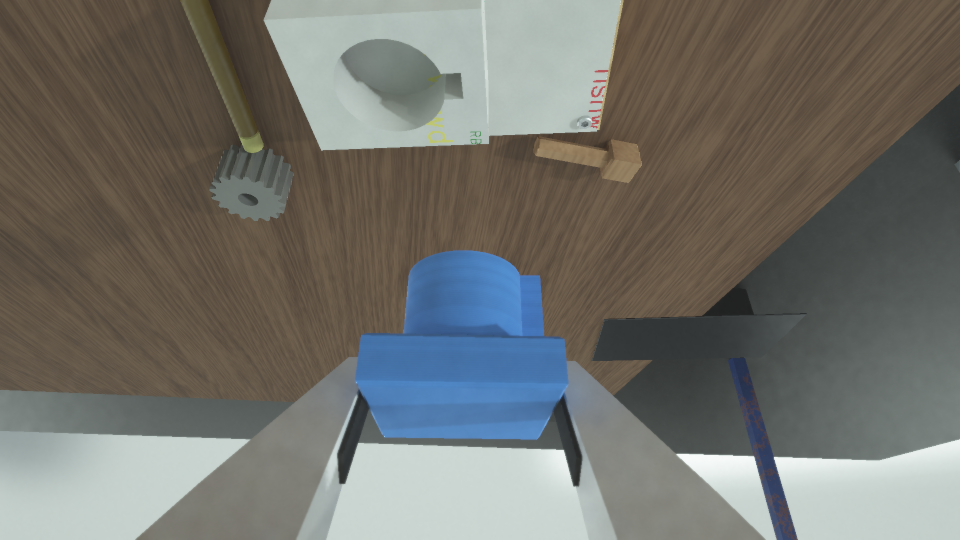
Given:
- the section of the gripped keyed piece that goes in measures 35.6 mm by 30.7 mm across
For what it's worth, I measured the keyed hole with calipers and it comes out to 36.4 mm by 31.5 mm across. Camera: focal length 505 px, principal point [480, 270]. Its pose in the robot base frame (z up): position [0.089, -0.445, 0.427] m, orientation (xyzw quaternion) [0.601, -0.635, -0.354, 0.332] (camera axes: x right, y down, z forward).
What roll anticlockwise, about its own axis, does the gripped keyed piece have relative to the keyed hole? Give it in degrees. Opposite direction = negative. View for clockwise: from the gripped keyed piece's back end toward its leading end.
-5

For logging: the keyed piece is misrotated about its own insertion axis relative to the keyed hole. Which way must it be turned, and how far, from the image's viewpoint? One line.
counterclockwise 5 degrees

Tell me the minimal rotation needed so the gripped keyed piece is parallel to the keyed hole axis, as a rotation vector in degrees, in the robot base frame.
[0, 0, 0]

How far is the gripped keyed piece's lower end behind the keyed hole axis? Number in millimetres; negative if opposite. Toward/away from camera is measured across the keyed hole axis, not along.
21.4

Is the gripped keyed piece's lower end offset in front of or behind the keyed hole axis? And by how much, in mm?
behind, 21.4 mm

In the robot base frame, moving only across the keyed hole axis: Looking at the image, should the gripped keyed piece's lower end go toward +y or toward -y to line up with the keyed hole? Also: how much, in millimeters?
+y, 20.2 mm

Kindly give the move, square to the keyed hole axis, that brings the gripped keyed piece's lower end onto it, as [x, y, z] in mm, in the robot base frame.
[25.9, 20.2, 0.0]
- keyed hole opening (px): [389, 89]
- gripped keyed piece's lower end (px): [464, 281]
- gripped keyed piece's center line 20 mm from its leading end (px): [463, 349]
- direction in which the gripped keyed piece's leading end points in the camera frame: [0.00, -0.85, 0.53]
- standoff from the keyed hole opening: 48.9 mm
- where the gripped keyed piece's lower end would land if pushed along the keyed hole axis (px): [467, 152]
